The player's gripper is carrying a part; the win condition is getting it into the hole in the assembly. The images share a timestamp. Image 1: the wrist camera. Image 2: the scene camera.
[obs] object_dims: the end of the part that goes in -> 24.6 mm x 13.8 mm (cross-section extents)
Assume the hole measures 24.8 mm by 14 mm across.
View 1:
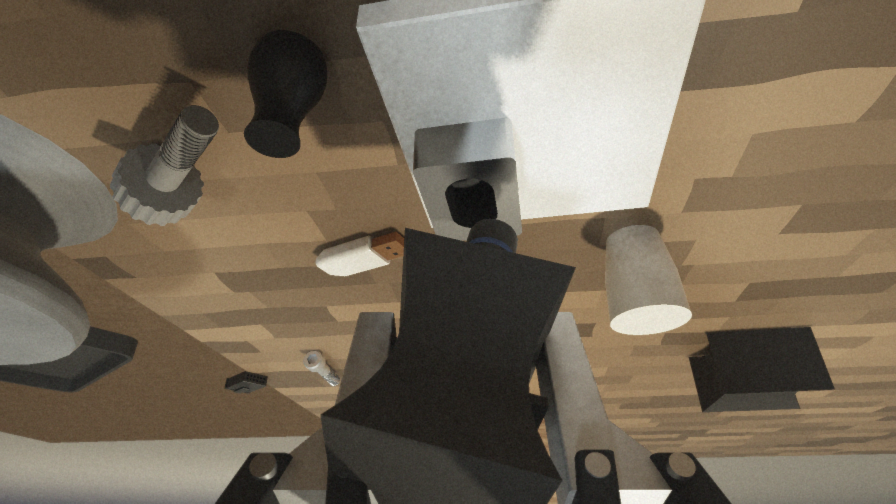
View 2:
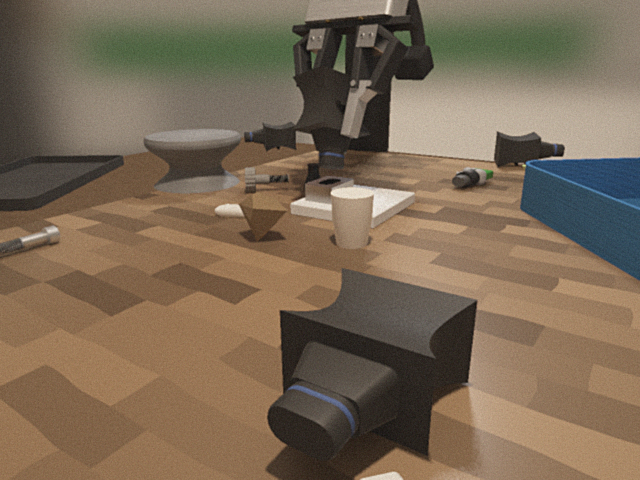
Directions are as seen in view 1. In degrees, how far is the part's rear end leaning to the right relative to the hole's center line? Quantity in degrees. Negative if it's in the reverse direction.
-12
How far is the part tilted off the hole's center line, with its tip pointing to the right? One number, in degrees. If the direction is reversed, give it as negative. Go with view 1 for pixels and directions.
12
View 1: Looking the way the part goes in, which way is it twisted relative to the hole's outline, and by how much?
Clockwise, 14°
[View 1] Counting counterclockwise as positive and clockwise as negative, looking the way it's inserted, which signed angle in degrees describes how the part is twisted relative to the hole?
-14°
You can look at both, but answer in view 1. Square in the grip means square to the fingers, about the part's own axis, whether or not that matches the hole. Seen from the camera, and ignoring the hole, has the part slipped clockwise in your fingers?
Yes
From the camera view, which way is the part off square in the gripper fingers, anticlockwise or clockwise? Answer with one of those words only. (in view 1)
clockwise
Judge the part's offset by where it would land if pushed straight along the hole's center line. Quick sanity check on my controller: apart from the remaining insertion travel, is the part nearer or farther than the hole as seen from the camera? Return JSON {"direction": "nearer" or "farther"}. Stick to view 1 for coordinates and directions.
{"direction": "farther"}
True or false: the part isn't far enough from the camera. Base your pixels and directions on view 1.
False
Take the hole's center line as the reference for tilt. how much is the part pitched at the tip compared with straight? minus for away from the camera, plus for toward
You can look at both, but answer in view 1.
-17°
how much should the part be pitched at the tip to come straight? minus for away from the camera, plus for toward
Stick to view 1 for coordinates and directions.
+17°
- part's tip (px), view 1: (490, 250)
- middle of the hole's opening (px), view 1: (472, 205)
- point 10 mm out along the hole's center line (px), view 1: (473, 233)
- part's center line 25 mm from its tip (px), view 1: (474, 316)
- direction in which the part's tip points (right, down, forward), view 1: [0.22, -0.66, 0.71]
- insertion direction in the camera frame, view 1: [0.00, -0.86, 0.51]
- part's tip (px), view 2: (331, 167)
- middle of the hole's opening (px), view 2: (329, 181)
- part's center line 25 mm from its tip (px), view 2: (331, 137)
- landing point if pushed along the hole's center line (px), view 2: (331, 183)
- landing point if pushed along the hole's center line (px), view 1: (488, 212)
